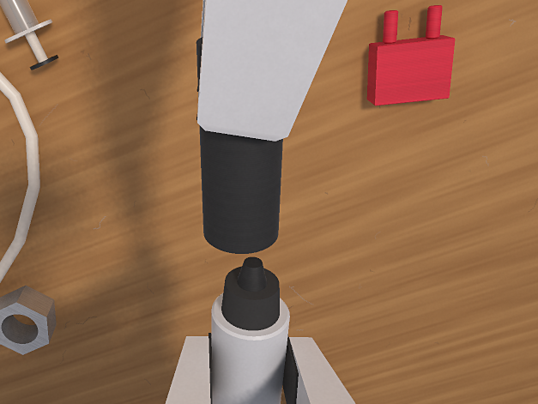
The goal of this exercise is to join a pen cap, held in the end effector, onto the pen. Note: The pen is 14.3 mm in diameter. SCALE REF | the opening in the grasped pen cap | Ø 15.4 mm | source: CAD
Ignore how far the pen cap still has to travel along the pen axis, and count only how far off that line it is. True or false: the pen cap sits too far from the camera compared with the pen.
True
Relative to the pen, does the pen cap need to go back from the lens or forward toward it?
Forward toward the lens, 3.1 mm.
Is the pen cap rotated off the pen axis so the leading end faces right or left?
right
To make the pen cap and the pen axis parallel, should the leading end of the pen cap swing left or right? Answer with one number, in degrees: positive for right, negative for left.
-2
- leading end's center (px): [240, 232]
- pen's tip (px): [253, 262]
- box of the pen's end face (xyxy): [243, 256, 262, 267]
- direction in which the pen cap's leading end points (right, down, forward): [0.06, 0.87, 0.48]
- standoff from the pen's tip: 5.9 mm
